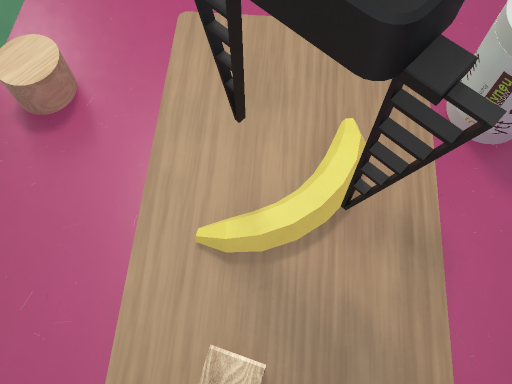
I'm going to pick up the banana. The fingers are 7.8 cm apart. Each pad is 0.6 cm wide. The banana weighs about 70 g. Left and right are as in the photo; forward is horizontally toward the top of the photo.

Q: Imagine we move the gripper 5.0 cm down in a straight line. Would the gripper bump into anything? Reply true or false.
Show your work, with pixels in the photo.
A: Path of the gripper's tip: (290, 159) to (286, 195)
Height above the table: 7.6 cm to 2.6 cm
Nothing is in the way.
Answer: false
